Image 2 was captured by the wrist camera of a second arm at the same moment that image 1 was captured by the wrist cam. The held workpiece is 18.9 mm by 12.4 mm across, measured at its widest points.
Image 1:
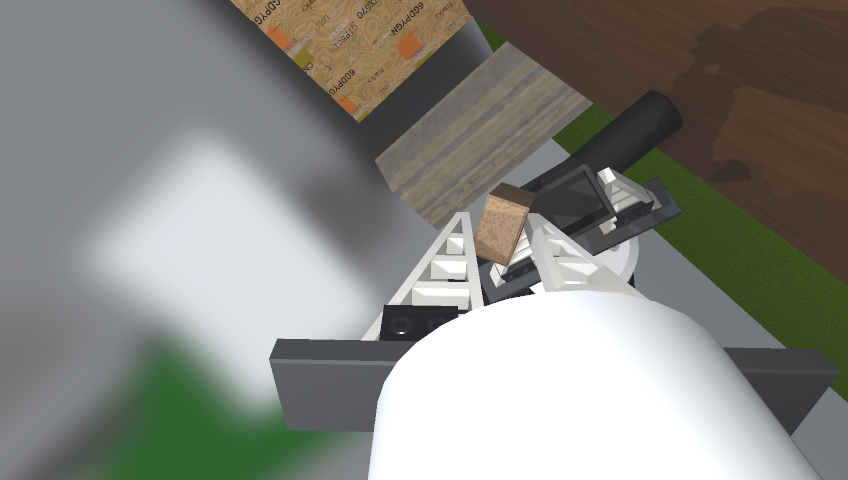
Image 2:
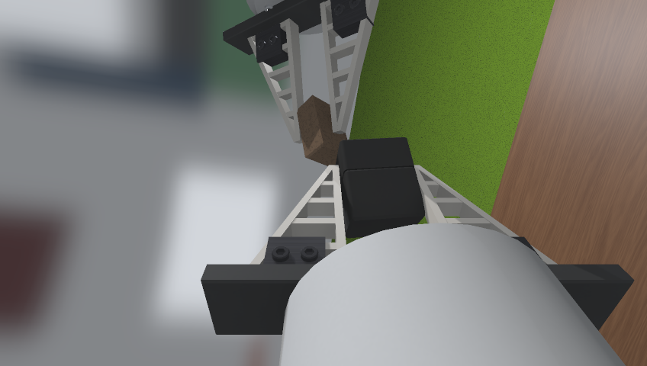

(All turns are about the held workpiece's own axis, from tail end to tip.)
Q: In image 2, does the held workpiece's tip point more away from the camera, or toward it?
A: Toward
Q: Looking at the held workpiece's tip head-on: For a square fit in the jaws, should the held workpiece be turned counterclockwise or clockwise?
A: Clockwise
